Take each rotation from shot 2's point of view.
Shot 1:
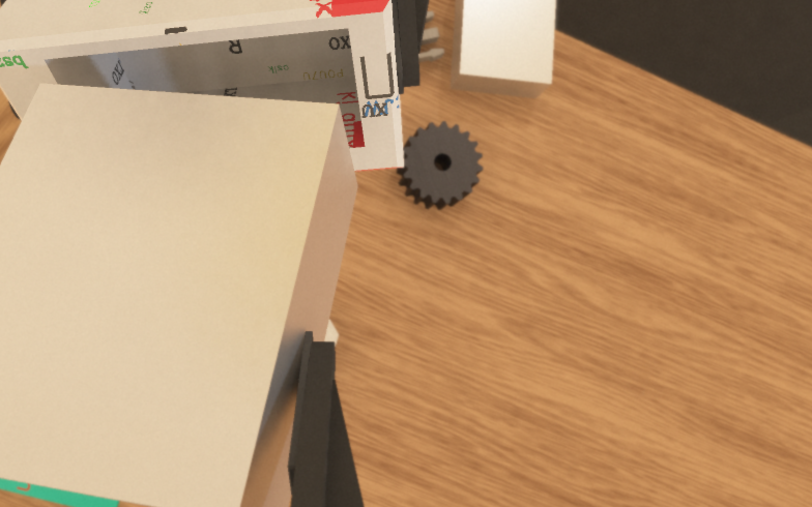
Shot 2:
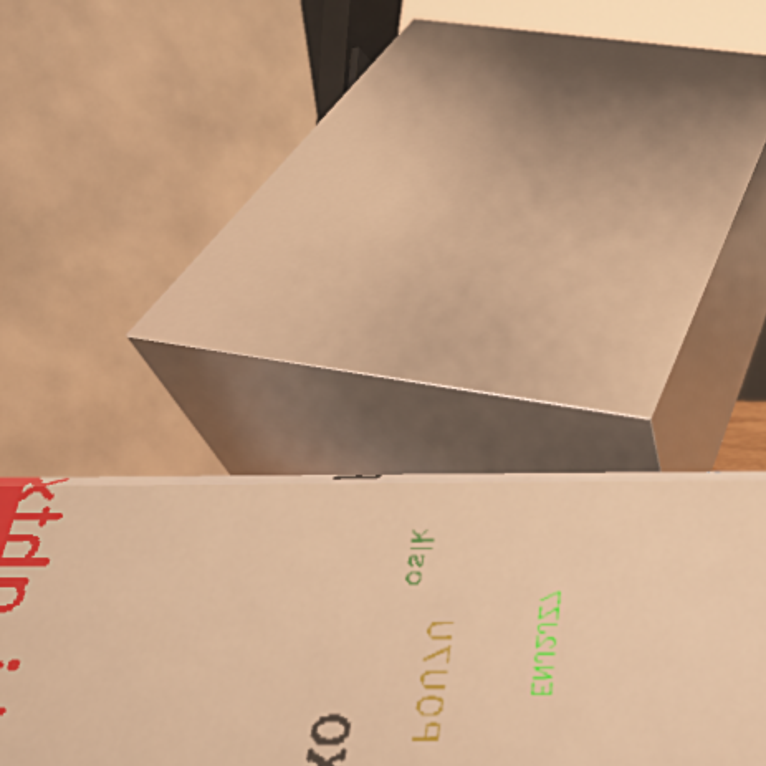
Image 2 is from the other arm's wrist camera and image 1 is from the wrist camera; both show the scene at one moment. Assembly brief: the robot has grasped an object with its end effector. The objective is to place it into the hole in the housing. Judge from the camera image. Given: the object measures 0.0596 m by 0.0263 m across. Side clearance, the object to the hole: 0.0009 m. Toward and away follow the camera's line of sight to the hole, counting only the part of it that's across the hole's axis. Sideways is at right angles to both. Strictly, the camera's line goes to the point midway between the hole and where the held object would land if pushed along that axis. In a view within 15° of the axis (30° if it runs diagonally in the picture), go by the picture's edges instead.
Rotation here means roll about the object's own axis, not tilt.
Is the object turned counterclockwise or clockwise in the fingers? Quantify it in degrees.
clockwise, 7 degrees
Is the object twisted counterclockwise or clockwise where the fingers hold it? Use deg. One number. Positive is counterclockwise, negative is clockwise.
-7
